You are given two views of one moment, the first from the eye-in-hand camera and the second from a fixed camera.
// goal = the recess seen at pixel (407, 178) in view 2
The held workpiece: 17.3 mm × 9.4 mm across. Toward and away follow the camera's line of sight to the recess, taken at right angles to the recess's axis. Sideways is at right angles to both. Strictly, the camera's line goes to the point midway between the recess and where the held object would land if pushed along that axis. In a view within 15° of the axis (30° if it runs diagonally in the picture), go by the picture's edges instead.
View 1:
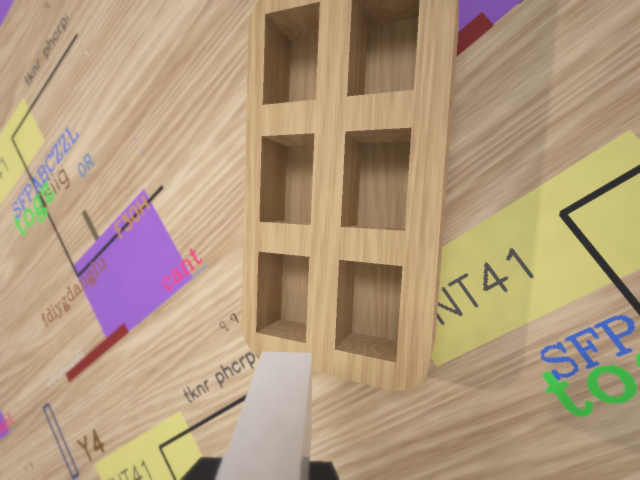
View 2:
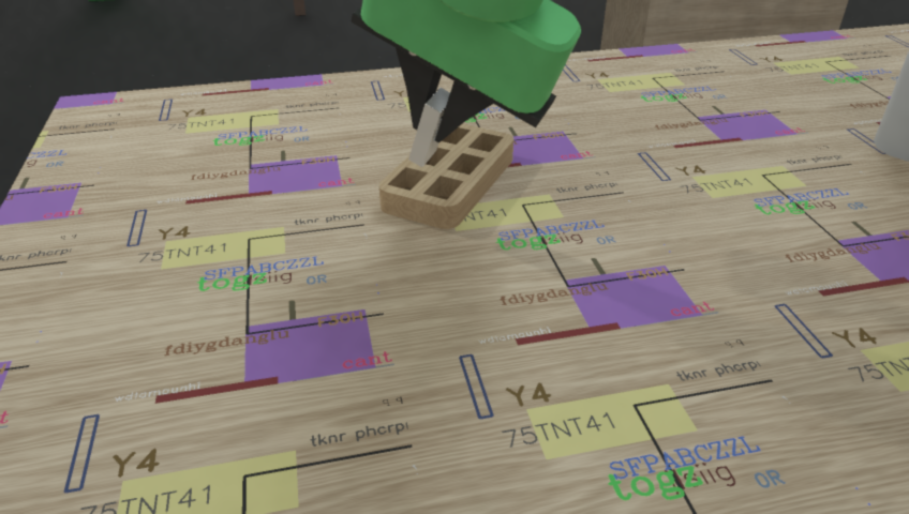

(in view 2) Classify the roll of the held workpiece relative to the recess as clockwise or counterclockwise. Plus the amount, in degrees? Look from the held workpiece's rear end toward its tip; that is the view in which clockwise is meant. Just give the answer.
0°
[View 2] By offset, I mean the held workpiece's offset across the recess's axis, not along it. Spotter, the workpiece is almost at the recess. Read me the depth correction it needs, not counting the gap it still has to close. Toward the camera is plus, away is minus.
-17.5 mm
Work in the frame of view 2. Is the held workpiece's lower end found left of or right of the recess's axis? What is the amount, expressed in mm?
9.2 mm right
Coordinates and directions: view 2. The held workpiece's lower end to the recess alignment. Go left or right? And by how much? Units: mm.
9.2 mm left
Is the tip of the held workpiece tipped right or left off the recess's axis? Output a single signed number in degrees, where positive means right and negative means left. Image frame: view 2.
-13
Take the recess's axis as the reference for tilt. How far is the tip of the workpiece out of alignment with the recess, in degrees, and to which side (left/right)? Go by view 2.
13 degrees, left
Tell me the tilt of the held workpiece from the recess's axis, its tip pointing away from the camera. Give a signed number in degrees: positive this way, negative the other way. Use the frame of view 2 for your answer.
20
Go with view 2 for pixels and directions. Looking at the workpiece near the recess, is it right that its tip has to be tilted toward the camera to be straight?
Yes
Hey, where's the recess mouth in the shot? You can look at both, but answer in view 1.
[281, 296]
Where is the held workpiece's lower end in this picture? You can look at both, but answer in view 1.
[288, 390]
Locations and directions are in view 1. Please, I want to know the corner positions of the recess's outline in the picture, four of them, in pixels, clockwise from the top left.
[258, 251], [309, 256], [305, 343], [256, 332]
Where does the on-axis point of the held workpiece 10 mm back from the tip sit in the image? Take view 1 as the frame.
[280, 431]
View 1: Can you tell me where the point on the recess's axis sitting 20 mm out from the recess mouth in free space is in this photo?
[237, 315]
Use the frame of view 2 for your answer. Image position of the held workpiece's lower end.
[422, 155]
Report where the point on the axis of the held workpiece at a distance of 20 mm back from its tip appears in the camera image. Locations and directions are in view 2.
[430, 131]
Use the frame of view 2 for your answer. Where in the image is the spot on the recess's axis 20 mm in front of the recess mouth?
[406, 150]
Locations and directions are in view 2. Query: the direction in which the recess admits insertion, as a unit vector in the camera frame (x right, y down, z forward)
[0.00, 0.80, 0.60]
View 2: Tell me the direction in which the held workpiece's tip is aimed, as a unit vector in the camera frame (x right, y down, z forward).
[-0.25, 0.55, 0.80]
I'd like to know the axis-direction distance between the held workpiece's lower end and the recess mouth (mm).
25.8
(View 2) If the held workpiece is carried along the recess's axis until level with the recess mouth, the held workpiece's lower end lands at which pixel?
[423, 192]
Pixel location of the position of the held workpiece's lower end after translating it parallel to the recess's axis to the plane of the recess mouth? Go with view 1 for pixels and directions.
[334, 344]
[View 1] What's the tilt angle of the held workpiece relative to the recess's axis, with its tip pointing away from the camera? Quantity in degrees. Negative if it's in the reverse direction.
11
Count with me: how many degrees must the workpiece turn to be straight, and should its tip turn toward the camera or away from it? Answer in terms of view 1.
11 degrees, toward the camera.
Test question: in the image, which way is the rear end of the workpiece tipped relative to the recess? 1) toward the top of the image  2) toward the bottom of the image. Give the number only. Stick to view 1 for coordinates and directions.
2
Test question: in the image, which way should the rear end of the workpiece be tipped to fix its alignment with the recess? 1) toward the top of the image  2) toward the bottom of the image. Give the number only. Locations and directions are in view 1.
1
